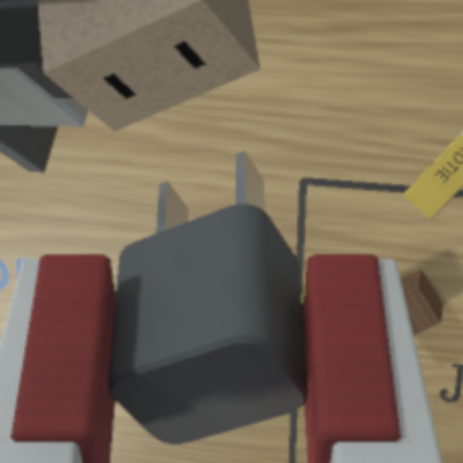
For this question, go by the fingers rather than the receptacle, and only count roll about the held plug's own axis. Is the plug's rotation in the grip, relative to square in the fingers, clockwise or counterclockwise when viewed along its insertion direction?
Counterclockwise

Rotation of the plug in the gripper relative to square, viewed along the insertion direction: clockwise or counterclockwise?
Counterclockwise

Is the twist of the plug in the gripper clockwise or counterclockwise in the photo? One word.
counterclockwise

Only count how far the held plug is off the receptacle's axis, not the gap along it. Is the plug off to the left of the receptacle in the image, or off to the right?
It's off to the right.

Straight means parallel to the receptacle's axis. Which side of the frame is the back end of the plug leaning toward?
Left

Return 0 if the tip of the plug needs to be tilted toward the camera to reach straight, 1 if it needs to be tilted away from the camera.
0

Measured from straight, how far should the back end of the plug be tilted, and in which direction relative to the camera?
17°, away from the camera

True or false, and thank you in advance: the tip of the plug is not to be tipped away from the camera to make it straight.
True
